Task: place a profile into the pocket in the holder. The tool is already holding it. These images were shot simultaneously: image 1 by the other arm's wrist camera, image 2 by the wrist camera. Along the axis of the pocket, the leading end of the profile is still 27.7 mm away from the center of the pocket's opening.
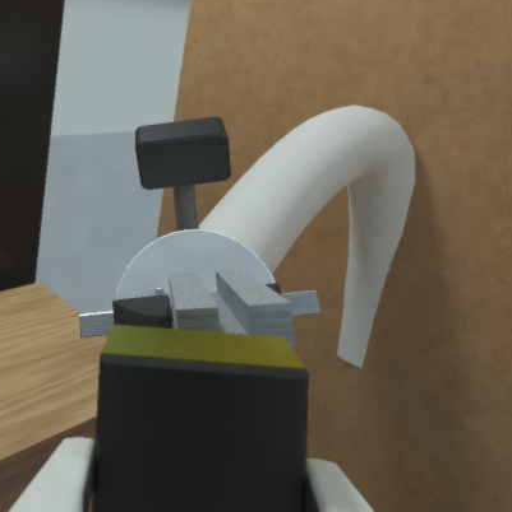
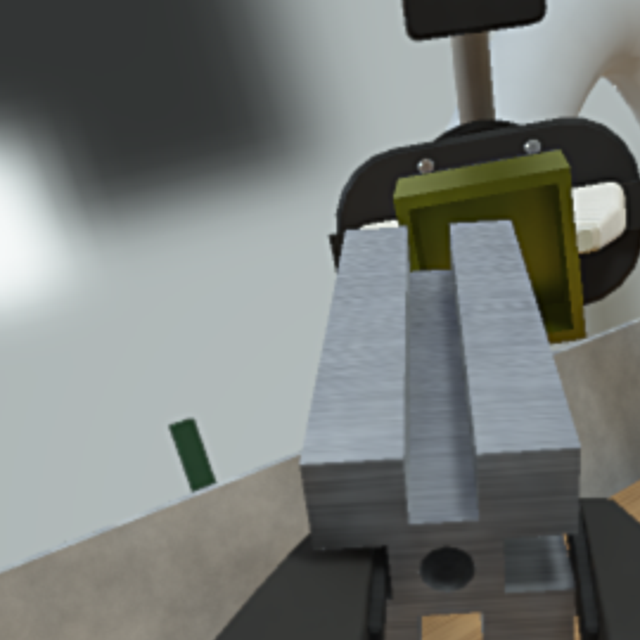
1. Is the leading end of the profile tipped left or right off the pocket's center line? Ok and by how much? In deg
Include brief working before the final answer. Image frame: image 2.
Leading end at (433, 305)
50 mm back along its center line: (439, 425)
If it were straight, that would be at (425, 410)
The difference has a component of 12.9 px right
At about 6.84 px/mm, that's 12.9 / 6.84 = 1.9 mm
Its back end leans asin(1.9 / 50) = 2° that way, so its leading end points left
Final answer: left, 2°

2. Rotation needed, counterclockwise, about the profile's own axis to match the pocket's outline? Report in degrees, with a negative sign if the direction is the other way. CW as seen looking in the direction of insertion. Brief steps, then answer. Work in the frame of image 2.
Across its leading end, its midline runs from (354, 309) to (511, 300)
Matched to the pocket, that would run from (356, 318) to (511, 291)
So it's rolled about 7° clockwise
Final answer: 7

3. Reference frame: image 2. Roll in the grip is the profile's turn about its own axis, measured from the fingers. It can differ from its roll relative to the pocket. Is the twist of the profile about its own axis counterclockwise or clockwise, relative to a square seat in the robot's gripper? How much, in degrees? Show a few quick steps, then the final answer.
Across its leading end, its midline runs from (354, 309) to (511, 300)
Square in the fingers, that would run from (354, 305) to (511, 304)
So it's rolled about 3° counterclockwise
Final answer: counterclockwise, 3°

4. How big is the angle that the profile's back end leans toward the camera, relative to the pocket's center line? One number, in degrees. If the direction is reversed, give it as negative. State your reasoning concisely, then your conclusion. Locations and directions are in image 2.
If it were straight, the profile would be seen about 17° from end-on
It's seen about 20° from end-on
Its back end leans 20 - 17 = 3° away from the camera, so its leading end points toward the camera
Final answer: -3

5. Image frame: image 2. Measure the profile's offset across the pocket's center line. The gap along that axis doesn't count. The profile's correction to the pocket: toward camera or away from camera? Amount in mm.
Away from camera, 1.7 mm.

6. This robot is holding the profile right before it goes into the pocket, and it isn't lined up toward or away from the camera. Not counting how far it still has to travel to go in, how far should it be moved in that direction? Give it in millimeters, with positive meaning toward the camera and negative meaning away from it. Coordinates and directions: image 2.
-1.7 mm
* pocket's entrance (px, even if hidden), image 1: (194, 418)
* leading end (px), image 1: (238, 365)
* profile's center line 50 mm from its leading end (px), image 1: (218, 327)
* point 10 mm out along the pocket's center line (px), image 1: (192, 400)
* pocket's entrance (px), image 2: (493, 271)
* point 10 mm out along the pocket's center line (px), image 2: (495, 284)
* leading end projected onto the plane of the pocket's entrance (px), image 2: (435, 265)
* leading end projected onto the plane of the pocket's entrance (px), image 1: (252, 407)
